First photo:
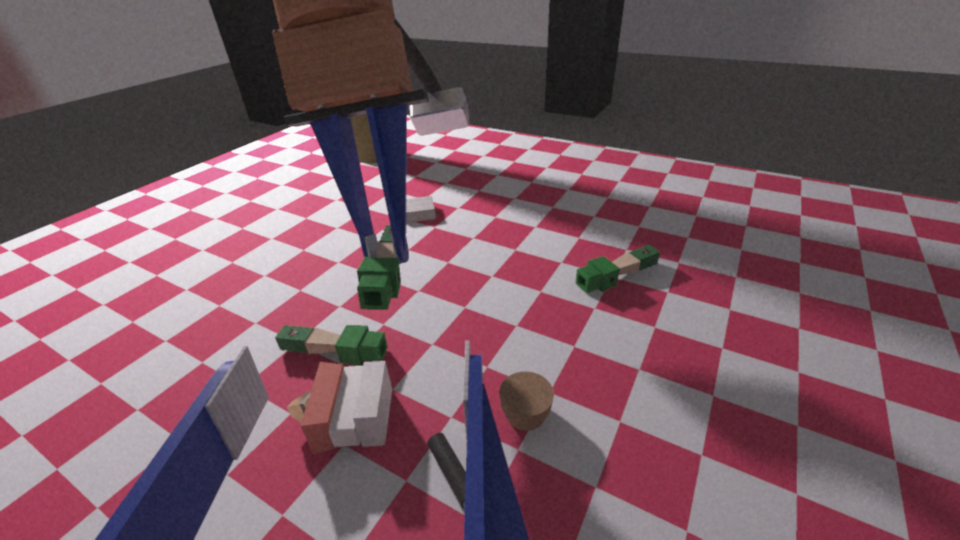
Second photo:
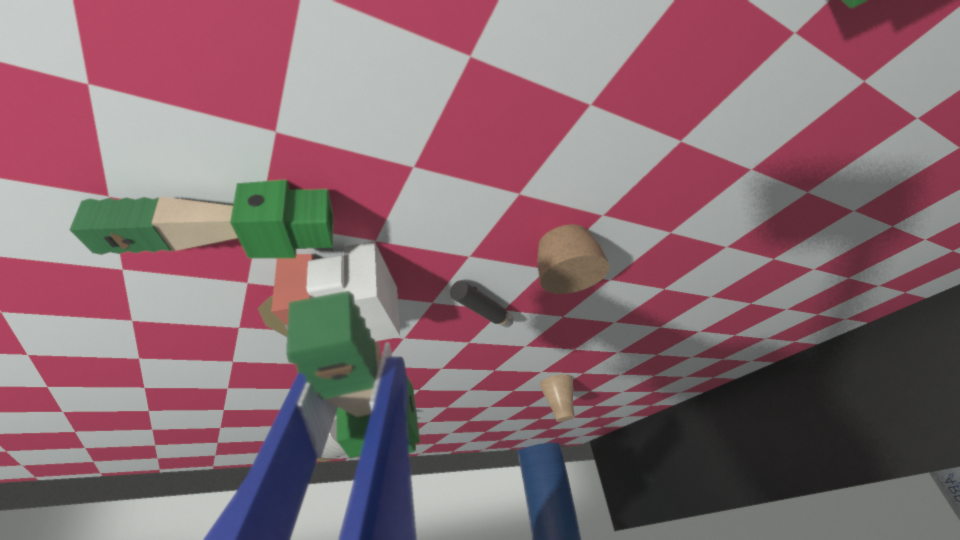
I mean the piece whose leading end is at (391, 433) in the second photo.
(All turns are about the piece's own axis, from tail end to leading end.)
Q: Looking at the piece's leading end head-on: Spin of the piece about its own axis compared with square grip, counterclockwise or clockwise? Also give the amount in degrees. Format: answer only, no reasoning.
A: clockwise, 11°
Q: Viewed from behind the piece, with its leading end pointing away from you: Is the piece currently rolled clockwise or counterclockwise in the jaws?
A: counterclockwise
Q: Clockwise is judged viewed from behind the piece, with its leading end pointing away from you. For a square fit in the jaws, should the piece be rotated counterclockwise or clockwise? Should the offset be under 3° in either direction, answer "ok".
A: clockwise
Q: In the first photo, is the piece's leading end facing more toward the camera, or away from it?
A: toward
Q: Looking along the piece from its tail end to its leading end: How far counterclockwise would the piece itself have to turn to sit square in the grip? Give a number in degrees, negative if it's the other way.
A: -11
